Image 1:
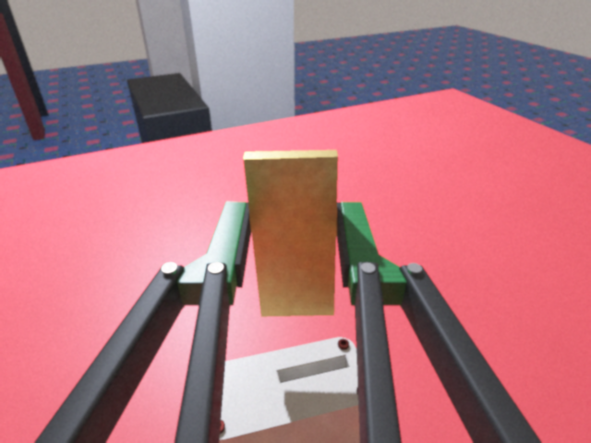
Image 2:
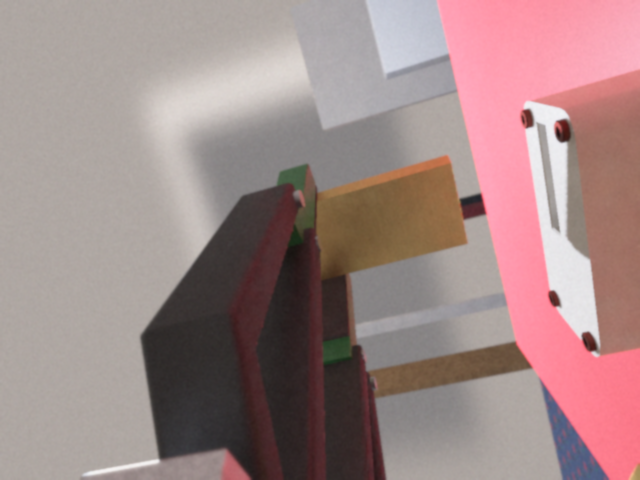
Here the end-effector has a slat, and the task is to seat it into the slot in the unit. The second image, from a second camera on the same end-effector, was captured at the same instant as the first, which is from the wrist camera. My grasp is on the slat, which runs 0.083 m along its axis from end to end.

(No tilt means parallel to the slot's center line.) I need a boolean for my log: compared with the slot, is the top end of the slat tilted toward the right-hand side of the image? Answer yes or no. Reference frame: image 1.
no

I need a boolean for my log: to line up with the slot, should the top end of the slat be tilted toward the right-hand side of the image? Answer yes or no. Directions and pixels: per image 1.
yes

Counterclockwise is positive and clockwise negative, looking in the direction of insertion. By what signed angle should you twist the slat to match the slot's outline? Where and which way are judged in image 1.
+15°

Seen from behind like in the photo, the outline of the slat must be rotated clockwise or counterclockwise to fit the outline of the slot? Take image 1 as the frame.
counterclockwise

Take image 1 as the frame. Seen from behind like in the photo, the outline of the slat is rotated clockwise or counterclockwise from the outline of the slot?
clockwise

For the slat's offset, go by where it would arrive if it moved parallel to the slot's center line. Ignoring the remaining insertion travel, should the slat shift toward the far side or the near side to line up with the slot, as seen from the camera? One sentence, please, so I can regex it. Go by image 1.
It should shift toward the near side.

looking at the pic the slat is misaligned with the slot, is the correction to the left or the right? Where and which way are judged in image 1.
to the right

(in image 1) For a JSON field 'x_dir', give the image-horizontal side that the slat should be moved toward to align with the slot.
right

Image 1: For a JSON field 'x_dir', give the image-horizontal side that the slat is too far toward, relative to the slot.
left
